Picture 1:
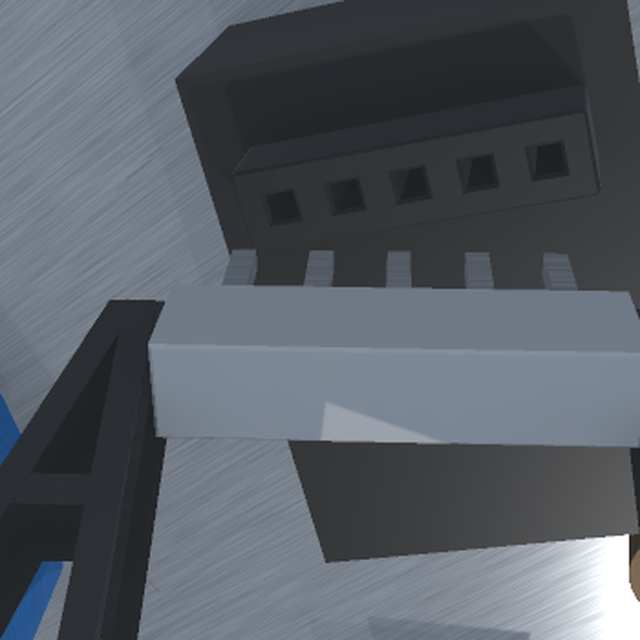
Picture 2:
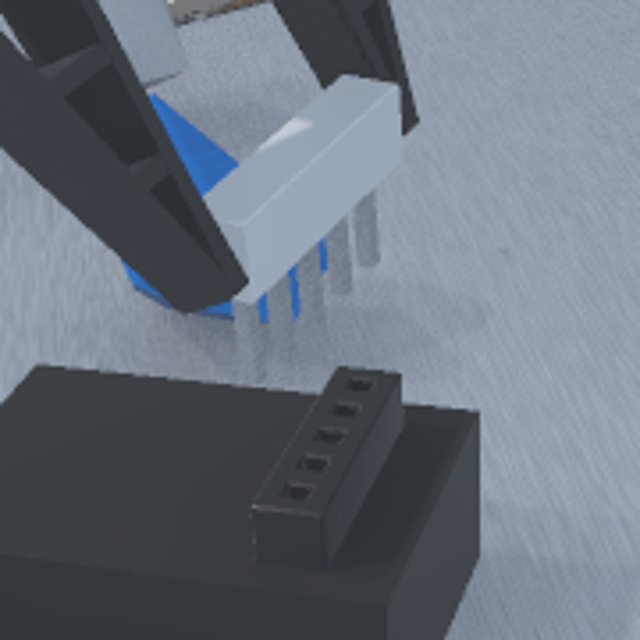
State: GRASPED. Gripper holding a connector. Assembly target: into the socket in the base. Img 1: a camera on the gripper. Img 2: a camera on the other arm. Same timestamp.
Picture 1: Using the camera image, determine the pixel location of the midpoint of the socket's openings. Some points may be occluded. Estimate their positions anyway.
(410, 184)
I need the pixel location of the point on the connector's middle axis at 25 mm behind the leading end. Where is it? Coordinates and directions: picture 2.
(297, 163)
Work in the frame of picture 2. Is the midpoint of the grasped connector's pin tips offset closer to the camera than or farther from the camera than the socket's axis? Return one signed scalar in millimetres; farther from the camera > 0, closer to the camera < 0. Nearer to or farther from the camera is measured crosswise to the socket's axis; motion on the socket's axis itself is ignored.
-0.4
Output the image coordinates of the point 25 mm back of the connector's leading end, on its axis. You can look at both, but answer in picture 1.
(397, 380)
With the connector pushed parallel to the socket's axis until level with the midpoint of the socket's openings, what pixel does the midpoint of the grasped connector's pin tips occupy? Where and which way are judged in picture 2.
(319, 436)
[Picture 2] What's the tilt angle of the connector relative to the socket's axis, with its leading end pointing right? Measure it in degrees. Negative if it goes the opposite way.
+2.5
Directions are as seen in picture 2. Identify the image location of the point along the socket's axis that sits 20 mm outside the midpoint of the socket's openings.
(324, 311)
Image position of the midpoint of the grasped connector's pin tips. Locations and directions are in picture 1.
(398, 262)
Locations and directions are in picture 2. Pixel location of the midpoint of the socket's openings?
(330, 434)
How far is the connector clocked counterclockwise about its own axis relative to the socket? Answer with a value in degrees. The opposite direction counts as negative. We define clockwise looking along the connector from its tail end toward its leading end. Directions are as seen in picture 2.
-13.8
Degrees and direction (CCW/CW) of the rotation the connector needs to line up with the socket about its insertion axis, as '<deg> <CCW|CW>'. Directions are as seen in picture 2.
13.8 CCW
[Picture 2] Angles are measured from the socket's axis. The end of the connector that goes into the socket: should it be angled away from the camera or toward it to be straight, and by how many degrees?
Toward the camera, 6.7°
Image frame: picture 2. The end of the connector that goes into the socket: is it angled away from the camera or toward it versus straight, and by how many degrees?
Away from the camera, 6.7°
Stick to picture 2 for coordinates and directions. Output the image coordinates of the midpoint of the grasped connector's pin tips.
(313, 319)
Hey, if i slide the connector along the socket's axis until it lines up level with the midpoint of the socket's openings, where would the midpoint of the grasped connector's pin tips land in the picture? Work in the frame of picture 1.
(419, 194)
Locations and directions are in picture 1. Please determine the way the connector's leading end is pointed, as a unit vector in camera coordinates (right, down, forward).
[0.05, -0.43, 0.90]
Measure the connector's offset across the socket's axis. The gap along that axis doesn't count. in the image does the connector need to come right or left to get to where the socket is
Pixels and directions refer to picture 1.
left
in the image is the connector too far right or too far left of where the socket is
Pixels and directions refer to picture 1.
too far right
